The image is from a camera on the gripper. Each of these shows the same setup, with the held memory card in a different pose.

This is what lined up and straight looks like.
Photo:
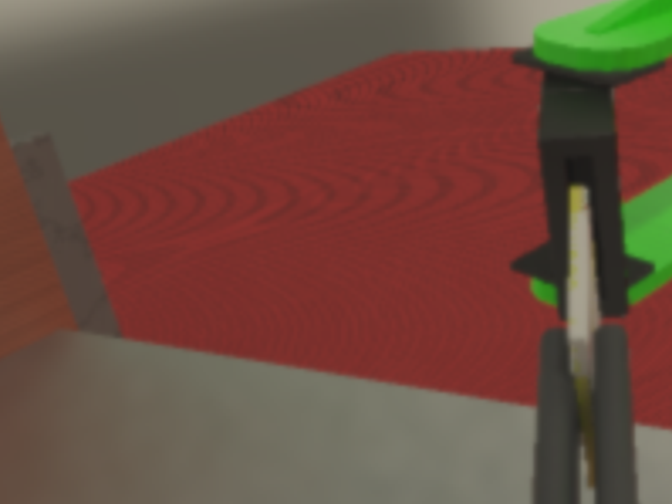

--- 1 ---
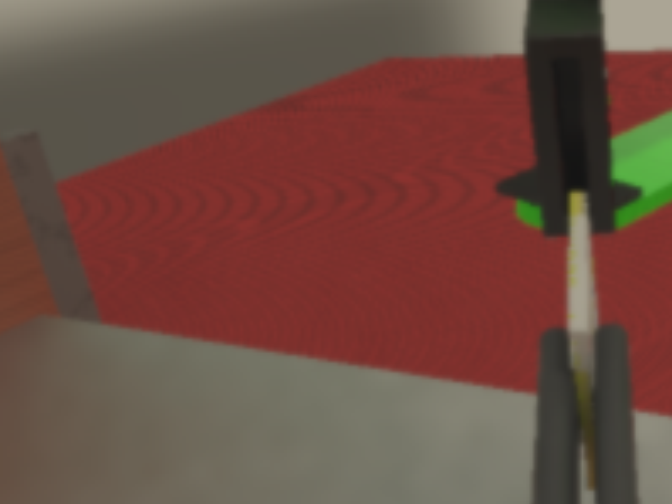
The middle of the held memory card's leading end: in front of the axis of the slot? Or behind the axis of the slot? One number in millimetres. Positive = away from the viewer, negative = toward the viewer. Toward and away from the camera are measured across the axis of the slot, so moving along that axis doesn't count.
+15

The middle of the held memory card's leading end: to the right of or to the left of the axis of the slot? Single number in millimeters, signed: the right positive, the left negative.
+2

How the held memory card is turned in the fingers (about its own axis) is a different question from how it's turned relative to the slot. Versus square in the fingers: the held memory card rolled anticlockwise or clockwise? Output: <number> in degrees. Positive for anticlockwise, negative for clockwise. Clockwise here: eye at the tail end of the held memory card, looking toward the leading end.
0

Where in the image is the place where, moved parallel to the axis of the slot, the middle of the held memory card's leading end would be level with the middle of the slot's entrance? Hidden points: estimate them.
(584, 230)

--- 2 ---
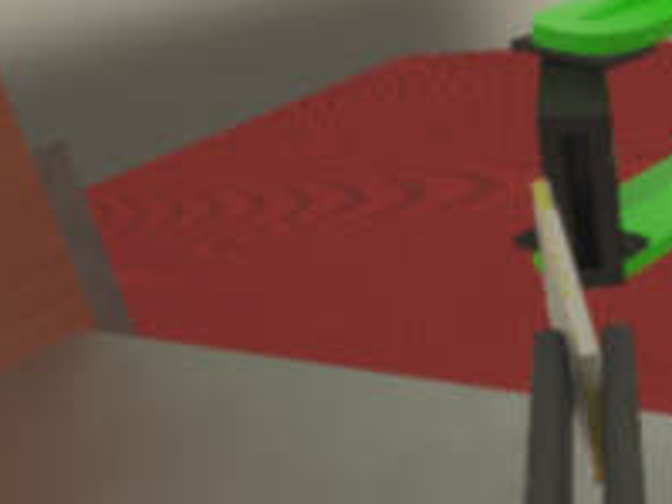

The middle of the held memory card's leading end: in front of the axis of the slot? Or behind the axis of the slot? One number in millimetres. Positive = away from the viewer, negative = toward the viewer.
-5

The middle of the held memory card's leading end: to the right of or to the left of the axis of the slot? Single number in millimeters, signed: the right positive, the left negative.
-5

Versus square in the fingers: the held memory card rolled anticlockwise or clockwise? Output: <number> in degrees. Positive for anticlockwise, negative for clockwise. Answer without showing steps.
-1

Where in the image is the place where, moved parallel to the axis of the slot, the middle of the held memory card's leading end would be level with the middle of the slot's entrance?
(550, 180)

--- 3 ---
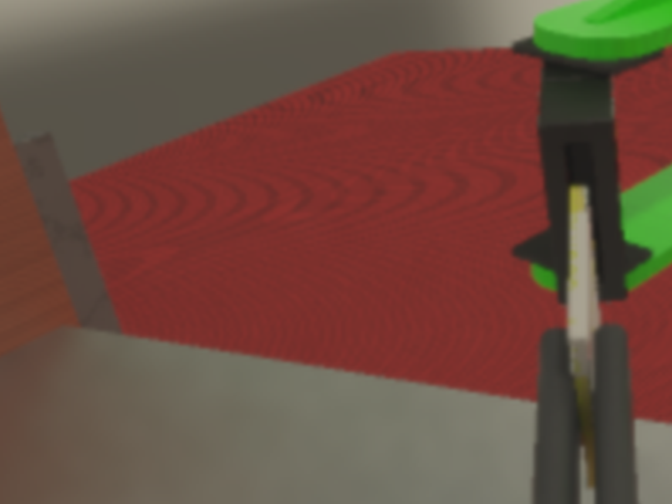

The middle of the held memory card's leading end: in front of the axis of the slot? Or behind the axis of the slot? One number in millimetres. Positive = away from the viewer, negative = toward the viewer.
0

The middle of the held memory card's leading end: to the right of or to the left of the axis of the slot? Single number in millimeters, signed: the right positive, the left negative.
0

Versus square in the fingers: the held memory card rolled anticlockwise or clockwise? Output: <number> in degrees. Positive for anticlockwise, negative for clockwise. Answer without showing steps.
0

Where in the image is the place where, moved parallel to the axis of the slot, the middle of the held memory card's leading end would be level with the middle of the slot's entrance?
(585, 217)

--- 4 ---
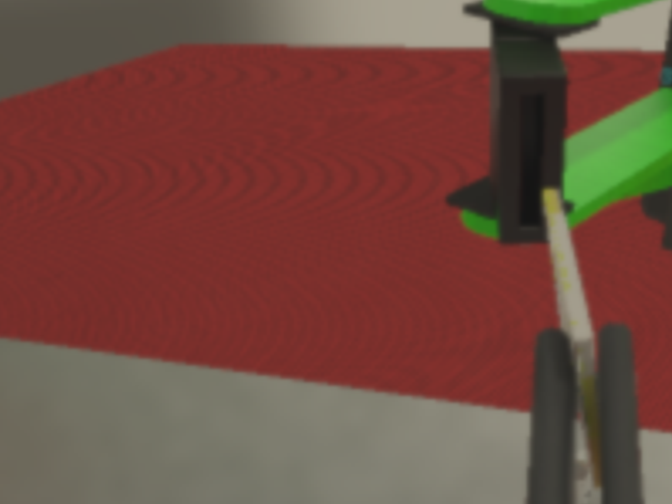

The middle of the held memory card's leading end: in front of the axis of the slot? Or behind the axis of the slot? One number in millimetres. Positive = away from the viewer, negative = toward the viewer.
-2

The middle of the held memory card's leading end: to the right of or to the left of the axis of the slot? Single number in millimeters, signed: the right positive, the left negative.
+1

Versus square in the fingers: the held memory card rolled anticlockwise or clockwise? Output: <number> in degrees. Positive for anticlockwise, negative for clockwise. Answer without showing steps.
+1

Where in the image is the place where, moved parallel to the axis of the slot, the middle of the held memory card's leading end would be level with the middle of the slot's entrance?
(536, 150)

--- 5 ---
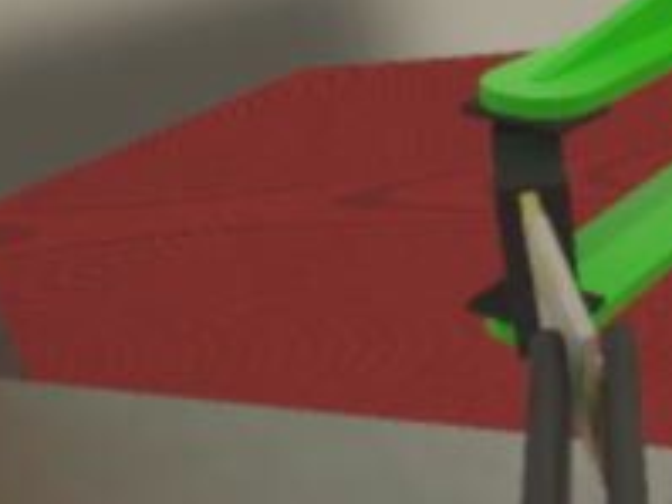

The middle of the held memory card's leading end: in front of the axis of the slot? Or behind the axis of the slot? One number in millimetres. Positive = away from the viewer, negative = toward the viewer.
-9

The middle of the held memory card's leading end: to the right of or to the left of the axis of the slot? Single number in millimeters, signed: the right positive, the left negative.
0

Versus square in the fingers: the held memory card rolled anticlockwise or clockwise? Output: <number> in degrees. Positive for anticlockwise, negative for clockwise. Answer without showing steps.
+1

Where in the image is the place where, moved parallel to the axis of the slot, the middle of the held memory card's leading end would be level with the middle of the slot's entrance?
(534, 224)

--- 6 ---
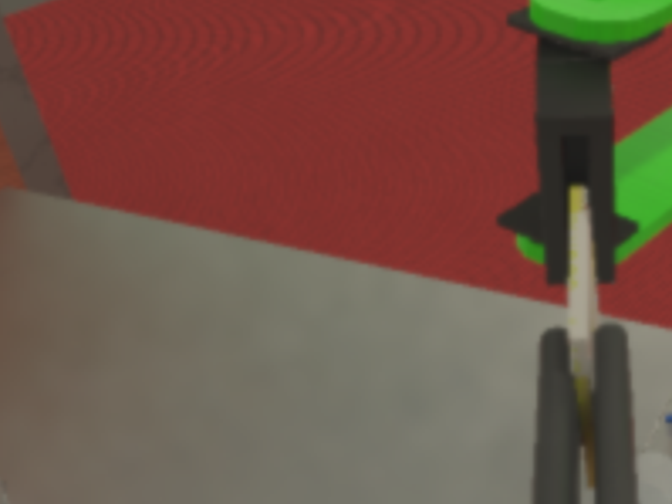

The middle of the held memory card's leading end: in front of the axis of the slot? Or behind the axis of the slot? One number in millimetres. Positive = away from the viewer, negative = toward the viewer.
+2

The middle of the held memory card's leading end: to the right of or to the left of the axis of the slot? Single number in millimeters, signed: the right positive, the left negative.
+1

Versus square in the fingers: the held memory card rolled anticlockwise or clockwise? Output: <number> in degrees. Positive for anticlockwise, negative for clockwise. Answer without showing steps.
0

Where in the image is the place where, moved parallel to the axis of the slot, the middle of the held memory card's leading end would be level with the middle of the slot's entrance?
(584, 216)
